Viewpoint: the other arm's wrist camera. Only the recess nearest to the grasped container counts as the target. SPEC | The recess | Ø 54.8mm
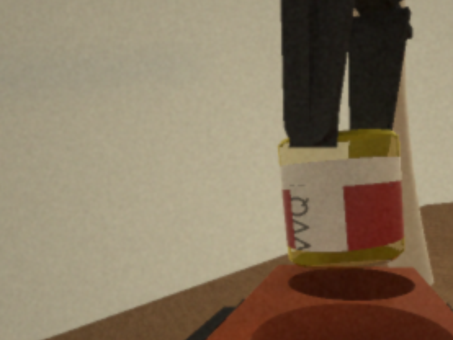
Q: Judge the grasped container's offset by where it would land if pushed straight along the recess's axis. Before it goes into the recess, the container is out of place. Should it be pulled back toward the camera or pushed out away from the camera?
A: Pulled back
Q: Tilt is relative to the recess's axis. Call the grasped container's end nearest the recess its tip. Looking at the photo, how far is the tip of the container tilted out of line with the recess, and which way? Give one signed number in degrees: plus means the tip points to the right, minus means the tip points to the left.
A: 5°
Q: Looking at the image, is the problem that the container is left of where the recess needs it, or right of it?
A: It's left of it.
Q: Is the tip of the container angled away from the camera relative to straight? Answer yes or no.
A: yes
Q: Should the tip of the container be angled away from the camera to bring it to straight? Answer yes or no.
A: no
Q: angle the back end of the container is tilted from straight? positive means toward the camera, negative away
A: +3°
